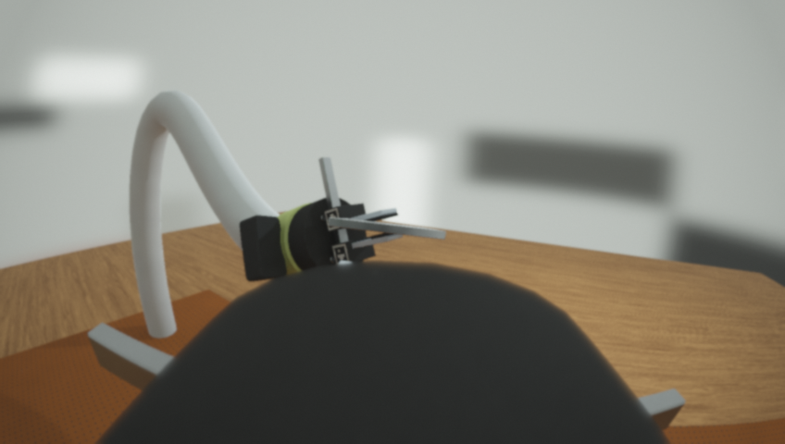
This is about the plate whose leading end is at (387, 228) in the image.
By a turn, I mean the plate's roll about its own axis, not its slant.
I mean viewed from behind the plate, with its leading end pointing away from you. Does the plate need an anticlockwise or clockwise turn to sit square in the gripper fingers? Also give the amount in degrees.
clockwise, 20°
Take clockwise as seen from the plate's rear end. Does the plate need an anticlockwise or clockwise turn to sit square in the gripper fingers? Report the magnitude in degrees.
clockwise, 20°
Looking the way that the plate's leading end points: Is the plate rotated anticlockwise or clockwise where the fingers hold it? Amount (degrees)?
anticlockwise, 20°
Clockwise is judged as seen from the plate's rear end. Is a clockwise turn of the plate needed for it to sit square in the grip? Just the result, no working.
yes
